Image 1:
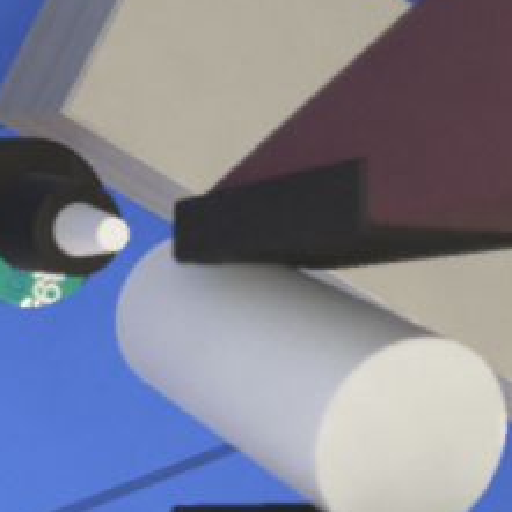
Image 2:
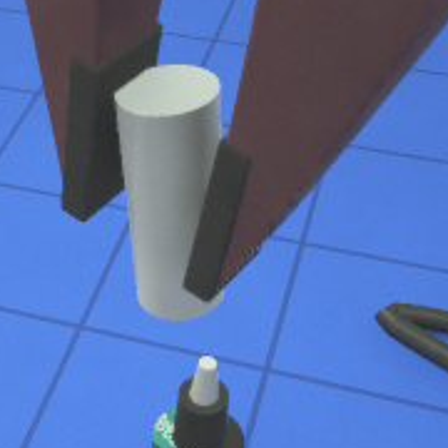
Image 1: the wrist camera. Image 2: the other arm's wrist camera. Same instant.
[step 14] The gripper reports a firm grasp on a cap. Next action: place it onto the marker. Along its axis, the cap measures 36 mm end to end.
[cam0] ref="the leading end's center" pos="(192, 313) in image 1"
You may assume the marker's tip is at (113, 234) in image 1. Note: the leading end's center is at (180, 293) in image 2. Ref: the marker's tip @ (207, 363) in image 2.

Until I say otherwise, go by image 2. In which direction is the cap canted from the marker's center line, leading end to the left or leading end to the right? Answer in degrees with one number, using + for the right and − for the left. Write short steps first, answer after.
Leading end at (180, 293)
30 mm back along its center line: (169, 128)
If it were straight, that would be at (193, 138)
The difference has a component of 24.9 px to the left
At about 7.15 px/mm, that's 24.9 / 7.15 = 3.5 mm
Its rear end leans asin(3.5 / 30) = 7° that way, so its leading end points to the right
So: 7
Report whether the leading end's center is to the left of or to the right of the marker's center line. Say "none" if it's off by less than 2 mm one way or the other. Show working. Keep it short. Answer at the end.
Leading end at (180, 293), marker at (207, 363)
Gap along the axis ≈ 15.0 mm
Pushed straight on, it lands at (175, 353)
Its miss has a component of 32.7 px to the left
Scale that way ≈ 5.63 px/mm
Offset = 32.7 / 5.63 = 5.8 mm
So: left
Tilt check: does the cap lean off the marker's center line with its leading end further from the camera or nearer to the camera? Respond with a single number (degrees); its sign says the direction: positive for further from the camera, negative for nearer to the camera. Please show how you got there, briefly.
If it were straight, the cap would be seen about 46° from end-on
It's seen about 51° from end-on
Its rear end leans 51 - 46 = 5° further from the camera, so its leading end points nearer to the camera
So: -5
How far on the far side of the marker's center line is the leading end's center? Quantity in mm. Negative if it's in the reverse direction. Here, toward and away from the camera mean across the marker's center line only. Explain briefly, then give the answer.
Image 2: leading end at (180, 293), marker at (207, 363)
Image 1: leading end at (192, 313), marker at (113, 234)
Let g be the gap along the axis, d the offset away from image 2's camera, and s the offset to the right in image 2
s ≈ -5.8 mm
In image 2 it looks 11.0 mm out along the axis: 0.66 g + 0.75 d + 0.02 s = 11.0
In image 1 it looks 7.7 mm out along the axis: 0.39 g - 0.75 d - 0.54 s = 7.7
Solving: g = 14.9 mm, d = 1.7 mm
So: 1.7
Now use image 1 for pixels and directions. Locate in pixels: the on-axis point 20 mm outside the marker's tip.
(206, 248)
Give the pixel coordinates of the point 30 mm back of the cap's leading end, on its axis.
(368, 416)
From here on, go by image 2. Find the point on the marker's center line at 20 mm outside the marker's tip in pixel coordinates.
(218, 281)
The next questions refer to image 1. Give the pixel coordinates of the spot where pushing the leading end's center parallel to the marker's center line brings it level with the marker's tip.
(124, 296)
